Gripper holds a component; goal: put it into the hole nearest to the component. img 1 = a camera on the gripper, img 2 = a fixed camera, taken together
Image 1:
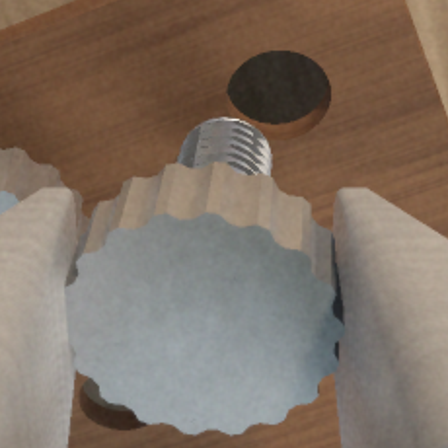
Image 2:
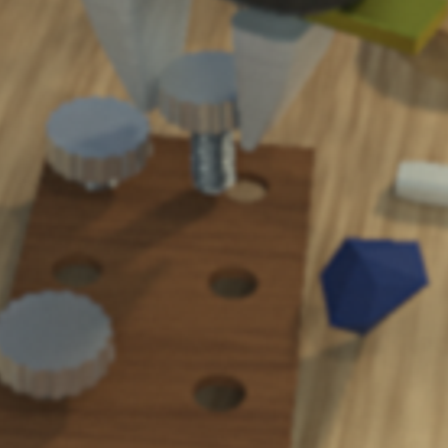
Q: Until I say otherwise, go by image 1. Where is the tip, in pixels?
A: [226, 154]
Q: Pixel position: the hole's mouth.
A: [278, 96]
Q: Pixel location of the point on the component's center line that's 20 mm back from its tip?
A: [212, 248]
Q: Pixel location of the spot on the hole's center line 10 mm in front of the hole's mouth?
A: [283, 139]
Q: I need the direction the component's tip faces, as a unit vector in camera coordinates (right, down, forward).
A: [0.10, -0.47, 0.88]
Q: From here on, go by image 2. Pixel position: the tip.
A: [213, 181]
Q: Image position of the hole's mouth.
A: [245, 185]
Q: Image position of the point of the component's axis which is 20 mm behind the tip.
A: [211, 120]
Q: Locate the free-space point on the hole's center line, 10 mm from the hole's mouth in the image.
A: [246, 157]
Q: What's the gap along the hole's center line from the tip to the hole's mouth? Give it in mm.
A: 3 mm
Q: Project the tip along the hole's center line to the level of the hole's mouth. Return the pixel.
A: [213, 191]
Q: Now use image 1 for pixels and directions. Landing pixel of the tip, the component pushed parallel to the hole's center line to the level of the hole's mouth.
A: [226, 140]
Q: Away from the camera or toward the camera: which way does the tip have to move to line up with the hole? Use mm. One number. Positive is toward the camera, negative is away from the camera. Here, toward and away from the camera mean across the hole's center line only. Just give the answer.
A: 6
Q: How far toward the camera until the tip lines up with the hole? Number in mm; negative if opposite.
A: 6
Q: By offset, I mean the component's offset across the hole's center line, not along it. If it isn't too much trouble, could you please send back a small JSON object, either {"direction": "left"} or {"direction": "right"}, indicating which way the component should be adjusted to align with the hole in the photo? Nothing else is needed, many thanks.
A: {"direction": "right"}
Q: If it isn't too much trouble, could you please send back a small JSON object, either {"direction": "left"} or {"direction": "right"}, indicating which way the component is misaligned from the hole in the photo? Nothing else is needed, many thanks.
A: {"direction": "left"}
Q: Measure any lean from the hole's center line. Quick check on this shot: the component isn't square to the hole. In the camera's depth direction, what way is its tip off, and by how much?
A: Away from the camera, 2.9°
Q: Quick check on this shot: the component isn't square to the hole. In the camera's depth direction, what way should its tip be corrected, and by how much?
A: Toward the camera, 2.9°
